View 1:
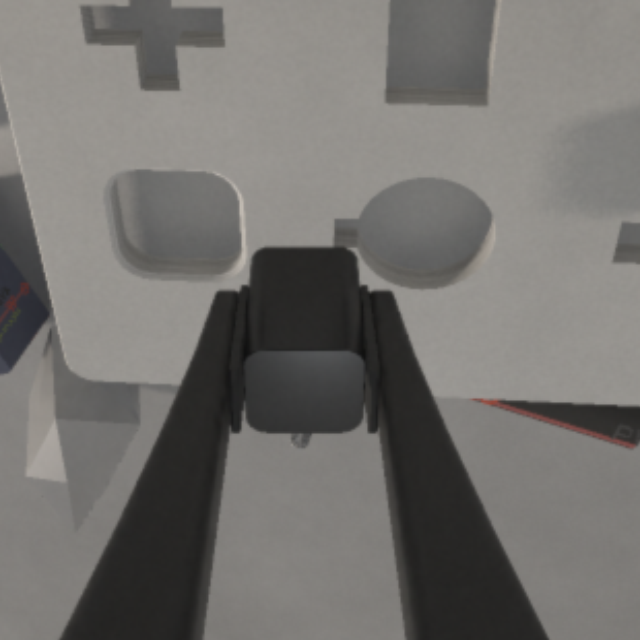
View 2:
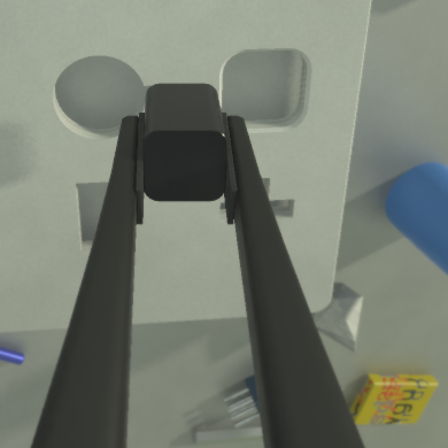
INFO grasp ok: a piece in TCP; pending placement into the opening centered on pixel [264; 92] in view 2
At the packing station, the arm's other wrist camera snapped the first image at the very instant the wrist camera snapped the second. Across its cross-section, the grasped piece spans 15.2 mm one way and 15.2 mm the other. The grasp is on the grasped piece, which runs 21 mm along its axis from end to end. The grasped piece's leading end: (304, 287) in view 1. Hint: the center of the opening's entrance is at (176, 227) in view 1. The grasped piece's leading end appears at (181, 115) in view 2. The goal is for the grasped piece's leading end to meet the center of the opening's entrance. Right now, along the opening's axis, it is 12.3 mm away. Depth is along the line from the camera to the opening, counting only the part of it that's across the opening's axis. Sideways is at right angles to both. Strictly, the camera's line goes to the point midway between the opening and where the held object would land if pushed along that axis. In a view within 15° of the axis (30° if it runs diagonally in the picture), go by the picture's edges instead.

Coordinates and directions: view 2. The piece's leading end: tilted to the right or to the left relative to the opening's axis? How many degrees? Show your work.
Leading end at (181, 115)
20 mm back along its center line: (184, 164)
If it were straight, that would be at (192, 164)
The difference has a component of 7.4 px to the left
At about 5.43 px/mm, that's 7.4 / 5.43 = 1.4 mm
Its rear end leans asin(1.4 / 20) = 4° that way, so its leading end points to the right
=> 4° right
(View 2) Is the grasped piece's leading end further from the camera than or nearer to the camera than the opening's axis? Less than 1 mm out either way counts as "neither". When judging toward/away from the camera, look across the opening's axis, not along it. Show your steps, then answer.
View 2: leading end at (181, 115), opening at (264, 92)
View 1: leading end at (304, 287), opening at (176, 227)
Let g be the gap along the axis, d the offset away from view 2's camera, and s the offset to the right in view 2
s ≈ -19.2 mm
In view 2 it looks -4.0 mm out along the axis: 0.47 g + 0.87 d + 0.12 s = -4.0
In view 1 it looks 2.8 mm out along the axis: 0.62 g - 0.6 d + 0.51 s = 2.8
Solving: g = 12.1 mm, d = -8.5 mm
=> Nearer
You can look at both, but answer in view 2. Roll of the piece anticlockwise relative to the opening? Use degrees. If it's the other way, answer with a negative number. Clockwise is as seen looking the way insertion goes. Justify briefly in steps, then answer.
Across its leading end, its midline runs from (145, 115) to (217, 115)
Matched to the opening, that would run from (145, 116) to (217, 115)
So it's rolled about 1° clockwise
=> -1
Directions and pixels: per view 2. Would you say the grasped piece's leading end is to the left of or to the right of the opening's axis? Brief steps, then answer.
Leading end at (181, 115), opening at (264, 92)
Gap along the axis ≈ 12.3 mm
Pushed straight in, it lands at (175, 92)
Its miss has a component of 82.5 px to the left
Scale that way ≈ 4.31 px/mm
Offset = 82.5 / 4.31 = 19.1 mm
=> Left
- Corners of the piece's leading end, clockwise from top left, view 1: (249, 245), (359, 245), (355, 326), (253, 326)
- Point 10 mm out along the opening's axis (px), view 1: (163, 267)
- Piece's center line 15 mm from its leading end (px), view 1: (304, 360)
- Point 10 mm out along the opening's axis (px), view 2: (275, 110)
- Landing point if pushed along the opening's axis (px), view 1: (310, 236)
